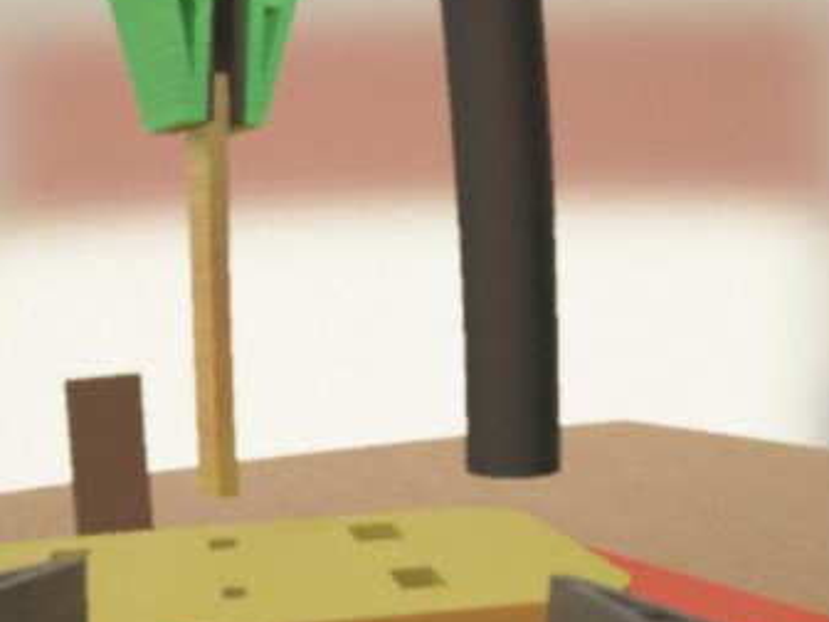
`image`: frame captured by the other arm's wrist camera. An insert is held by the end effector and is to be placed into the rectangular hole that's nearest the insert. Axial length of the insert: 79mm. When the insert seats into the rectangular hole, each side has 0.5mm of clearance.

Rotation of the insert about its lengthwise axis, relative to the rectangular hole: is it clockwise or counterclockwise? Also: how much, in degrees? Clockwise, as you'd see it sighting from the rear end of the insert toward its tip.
Can't tell exactly from this view: somewhere between 10 deg counterclockwise and 39 deg counterclockwise. A closer look or another angle would help.
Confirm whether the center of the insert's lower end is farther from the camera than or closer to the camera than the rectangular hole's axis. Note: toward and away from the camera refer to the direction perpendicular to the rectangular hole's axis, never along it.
Farther
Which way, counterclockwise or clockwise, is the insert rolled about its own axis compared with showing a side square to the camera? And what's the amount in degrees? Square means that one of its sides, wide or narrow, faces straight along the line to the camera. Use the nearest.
Hard to tell from this view: somewhere between 25 deg counterclockwise and 54 deg counterclockwise. A closer look or another angle would help.
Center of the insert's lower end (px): (218, 494)
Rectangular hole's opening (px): (223, 543)
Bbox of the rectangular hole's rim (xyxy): [207, 537, 239, 550]
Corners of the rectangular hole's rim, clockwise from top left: (207, 539), (236, 537), (239, 547), (209, 550)
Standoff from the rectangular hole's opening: 9 mm
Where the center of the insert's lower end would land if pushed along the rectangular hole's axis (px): (221, 540)
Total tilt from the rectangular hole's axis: 1 deg
